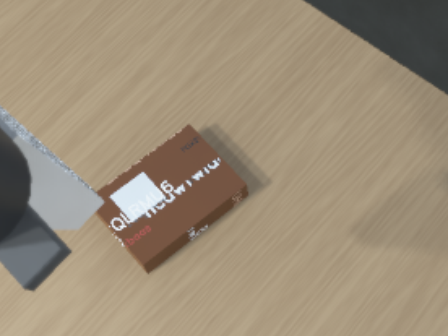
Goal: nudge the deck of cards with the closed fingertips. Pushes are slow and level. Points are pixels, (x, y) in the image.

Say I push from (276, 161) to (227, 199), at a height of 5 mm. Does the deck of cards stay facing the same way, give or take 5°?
No

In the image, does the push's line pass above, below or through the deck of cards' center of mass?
Below it

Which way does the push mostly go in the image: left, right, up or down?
left
